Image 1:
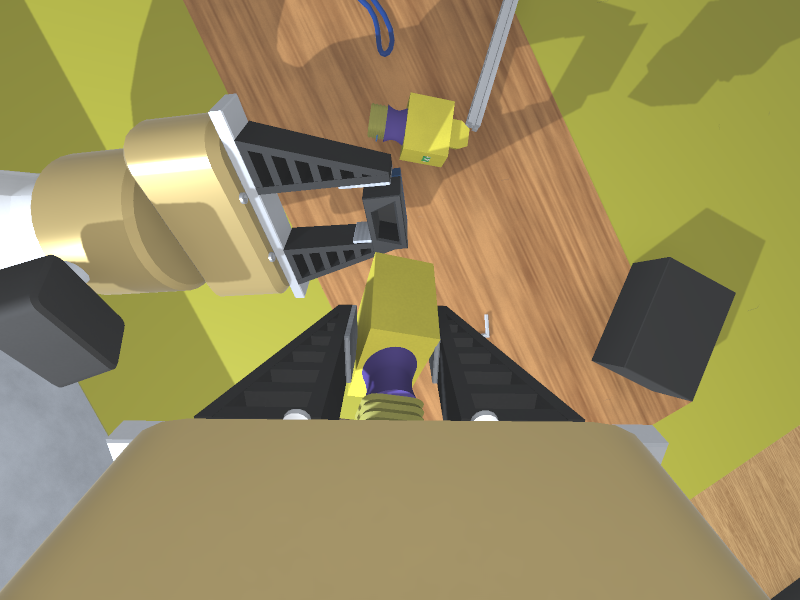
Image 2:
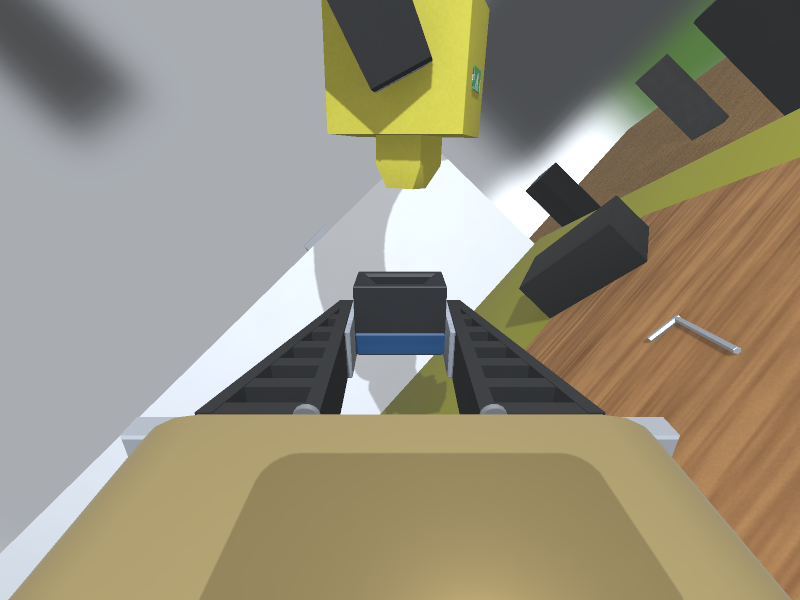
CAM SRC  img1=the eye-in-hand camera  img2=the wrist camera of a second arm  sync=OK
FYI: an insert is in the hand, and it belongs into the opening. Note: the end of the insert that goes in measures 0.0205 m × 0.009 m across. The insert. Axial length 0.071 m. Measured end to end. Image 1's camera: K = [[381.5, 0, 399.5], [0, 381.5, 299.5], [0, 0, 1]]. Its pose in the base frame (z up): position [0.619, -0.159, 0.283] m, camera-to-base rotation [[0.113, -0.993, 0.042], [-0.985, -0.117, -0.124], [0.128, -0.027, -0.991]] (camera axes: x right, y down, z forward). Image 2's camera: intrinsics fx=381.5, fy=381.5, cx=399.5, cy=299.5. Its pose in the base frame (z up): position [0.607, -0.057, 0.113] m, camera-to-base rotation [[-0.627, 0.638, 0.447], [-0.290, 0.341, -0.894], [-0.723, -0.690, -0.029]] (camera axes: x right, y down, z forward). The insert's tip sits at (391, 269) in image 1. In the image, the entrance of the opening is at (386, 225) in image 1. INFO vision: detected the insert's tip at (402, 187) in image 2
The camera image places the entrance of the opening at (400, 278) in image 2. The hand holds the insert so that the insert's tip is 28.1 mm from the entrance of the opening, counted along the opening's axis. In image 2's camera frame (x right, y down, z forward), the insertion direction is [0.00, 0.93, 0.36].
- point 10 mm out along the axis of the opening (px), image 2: (400, 248)
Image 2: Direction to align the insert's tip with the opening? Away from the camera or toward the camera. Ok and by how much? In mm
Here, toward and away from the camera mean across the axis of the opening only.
toward, 2.6 mm
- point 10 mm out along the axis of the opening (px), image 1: (385, 239)
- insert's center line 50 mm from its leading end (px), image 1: (389, 381)
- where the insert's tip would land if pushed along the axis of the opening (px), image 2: (402, 276)
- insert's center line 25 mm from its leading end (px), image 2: (404, 95)
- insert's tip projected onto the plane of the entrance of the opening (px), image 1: (392, 226)
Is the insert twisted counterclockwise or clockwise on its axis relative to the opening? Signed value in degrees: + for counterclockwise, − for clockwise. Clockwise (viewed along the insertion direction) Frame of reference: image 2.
-22
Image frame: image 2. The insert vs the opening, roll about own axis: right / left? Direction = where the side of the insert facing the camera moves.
left
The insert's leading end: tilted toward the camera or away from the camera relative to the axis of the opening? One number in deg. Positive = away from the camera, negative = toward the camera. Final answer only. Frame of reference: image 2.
0
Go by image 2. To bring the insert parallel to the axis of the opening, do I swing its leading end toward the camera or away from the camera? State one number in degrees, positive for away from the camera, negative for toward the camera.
0
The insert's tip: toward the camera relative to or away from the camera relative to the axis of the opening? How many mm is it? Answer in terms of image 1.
away, 0.4 mm
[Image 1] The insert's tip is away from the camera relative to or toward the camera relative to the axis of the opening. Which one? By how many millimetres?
away, 0.4 mm
